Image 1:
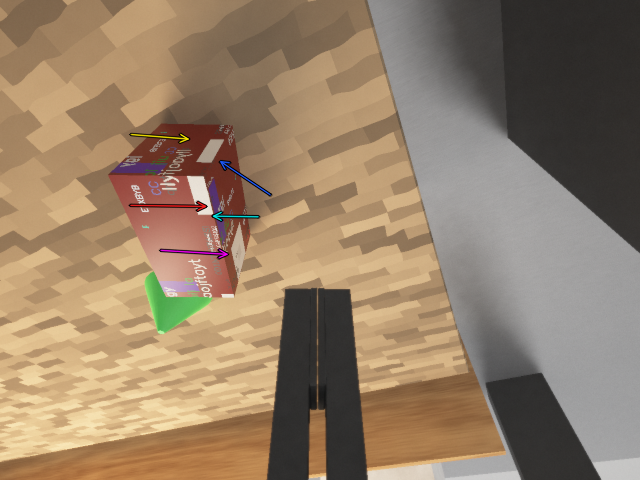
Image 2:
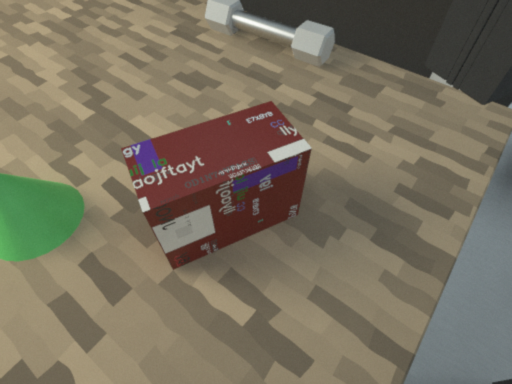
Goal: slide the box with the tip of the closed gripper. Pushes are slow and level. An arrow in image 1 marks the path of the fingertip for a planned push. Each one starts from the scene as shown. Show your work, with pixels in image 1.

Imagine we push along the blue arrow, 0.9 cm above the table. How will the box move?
Center of mass: [198, 212]
Path: [270, 194] to [220, 161]
Looking along the push, its line passes 3.3 cm right of the center of mass.
Pushing on the right turns it counterclockwise.
Answer: It slides, and turns counterclockwise by about 20° (seen from above).

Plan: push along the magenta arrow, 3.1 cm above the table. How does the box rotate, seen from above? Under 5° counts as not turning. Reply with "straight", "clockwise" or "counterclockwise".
Center of mass: [198, 212]
Path: [160, 250] to [226, 254]
Looking along the push, its line passes 5.4 cm right of the center of mass.
Pushing on the right turns it counterclockwise.
Answer: counterclockwise
